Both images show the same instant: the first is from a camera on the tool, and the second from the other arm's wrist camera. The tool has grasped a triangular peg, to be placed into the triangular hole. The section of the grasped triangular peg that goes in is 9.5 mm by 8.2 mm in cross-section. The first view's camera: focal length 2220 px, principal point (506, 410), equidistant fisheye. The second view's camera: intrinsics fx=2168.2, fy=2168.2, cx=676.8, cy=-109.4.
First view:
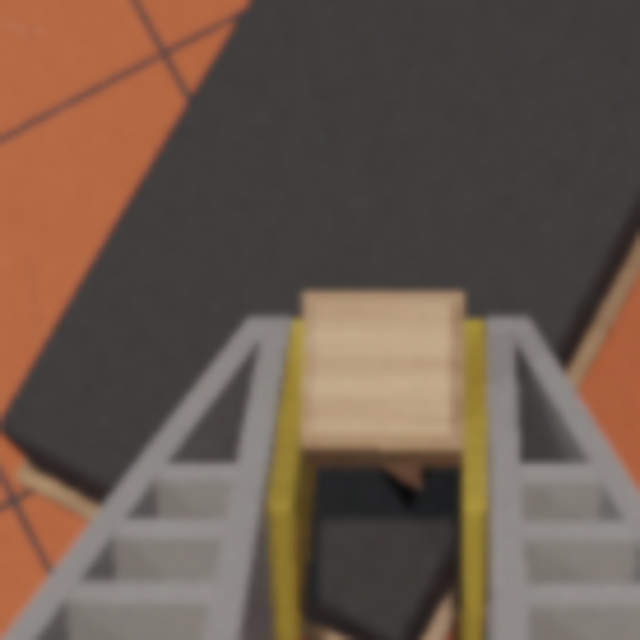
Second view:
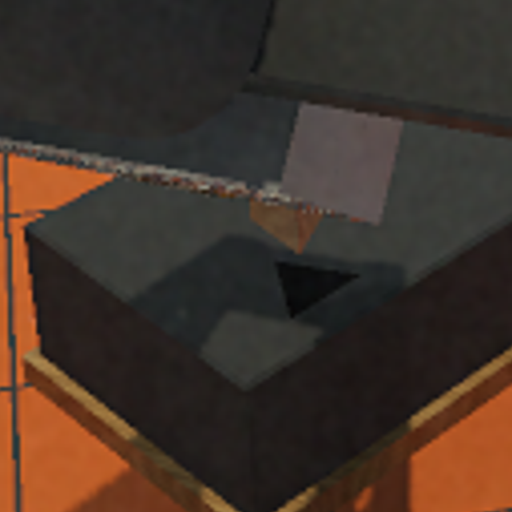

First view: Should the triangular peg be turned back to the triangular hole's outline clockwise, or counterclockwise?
clockwise
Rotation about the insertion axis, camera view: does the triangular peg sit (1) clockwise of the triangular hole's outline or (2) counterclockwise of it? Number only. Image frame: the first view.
2
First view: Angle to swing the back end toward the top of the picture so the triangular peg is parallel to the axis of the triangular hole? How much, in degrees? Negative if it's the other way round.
0
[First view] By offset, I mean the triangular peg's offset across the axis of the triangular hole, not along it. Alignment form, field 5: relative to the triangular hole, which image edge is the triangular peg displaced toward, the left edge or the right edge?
Left edge
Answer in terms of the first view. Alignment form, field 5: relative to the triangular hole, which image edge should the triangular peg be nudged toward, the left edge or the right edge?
Right edge
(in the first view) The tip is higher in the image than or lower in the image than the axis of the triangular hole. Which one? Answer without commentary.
Lower
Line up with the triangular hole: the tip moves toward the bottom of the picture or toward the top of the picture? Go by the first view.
Up
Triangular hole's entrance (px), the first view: (405, 443)
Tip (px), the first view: (391, 438)
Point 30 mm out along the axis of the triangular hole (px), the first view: (397, 369)
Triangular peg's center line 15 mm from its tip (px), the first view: (387, 402)
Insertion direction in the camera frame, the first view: [-0.02, 0.22, 0.98]
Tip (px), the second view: (292, 227)
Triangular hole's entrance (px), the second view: (308, 284)
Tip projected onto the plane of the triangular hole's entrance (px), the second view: (296, 291)
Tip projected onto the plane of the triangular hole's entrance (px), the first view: (394, 460)
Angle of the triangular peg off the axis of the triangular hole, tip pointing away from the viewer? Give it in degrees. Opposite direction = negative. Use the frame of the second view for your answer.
0
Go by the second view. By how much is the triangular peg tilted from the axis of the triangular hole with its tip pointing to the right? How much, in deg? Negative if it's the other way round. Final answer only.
0
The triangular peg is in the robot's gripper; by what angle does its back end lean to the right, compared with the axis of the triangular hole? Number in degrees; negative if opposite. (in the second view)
0
